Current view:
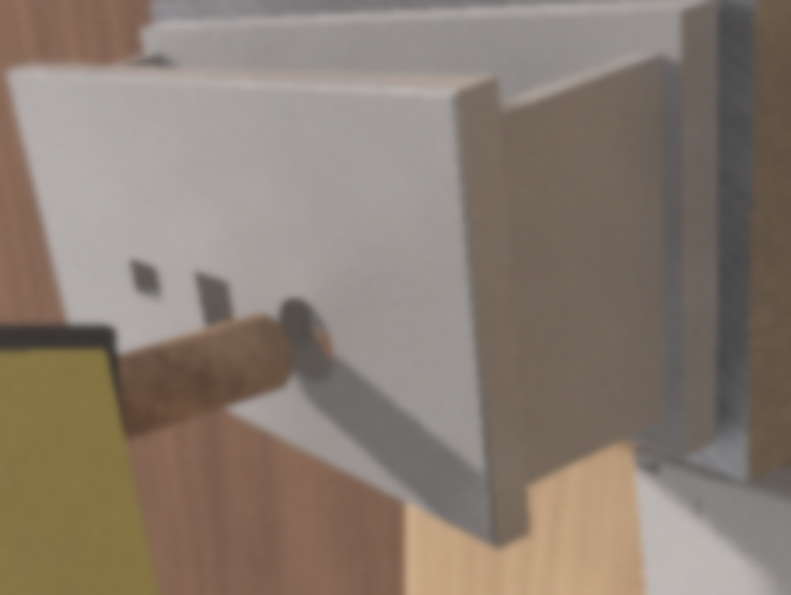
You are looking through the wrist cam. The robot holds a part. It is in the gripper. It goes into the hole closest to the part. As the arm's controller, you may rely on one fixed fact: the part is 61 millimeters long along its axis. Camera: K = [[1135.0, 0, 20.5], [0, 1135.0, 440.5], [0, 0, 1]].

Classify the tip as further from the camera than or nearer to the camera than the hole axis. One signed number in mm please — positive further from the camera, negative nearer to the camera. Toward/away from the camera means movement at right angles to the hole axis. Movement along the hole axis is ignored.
4.5

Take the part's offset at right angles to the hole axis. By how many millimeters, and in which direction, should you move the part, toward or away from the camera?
4.5 mm toward the camera

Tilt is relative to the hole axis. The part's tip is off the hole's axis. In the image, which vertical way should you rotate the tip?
Up

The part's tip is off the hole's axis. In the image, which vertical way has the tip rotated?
Down

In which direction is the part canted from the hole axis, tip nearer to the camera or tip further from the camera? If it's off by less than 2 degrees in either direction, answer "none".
further

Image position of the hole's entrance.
[305, 340]

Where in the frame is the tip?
[267, 351]

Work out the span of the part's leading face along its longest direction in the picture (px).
81 px

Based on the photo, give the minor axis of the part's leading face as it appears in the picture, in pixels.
46 px

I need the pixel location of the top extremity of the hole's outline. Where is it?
[287, 298]

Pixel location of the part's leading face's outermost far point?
[246, 360]

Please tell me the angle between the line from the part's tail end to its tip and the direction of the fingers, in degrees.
65 degrees

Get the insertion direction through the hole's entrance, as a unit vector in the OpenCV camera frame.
[0.89, -0.37, 0.26]

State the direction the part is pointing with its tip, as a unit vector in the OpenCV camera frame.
[0.89, -0.28, 0.36]

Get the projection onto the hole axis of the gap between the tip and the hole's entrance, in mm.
2.2 mm

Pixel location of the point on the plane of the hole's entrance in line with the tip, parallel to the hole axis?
[284, 344]
